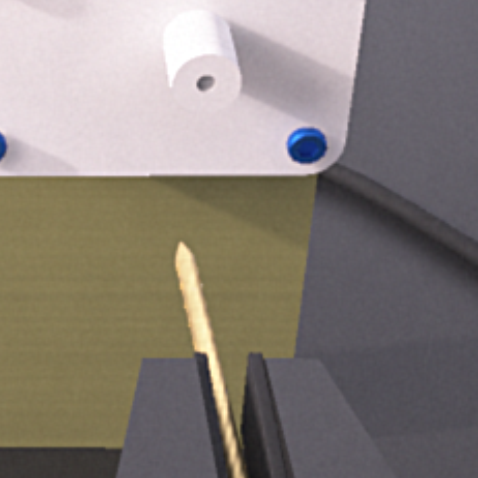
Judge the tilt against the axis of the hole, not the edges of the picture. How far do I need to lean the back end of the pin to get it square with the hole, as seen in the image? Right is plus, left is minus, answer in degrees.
-2.8°

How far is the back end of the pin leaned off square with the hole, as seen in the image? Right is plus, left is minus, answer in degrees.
2.8°

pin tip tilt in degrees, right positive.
-2.8

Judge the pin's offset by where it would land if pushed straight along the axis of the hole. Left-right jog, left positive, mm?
-6 mm

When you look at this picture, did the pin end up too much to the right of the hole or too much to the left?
left

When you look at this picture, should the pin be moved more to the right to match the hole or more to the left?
right

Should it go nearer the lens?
No

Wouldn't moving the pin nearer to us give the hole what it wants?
No

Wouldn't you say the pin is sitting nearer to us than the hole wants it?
Yes
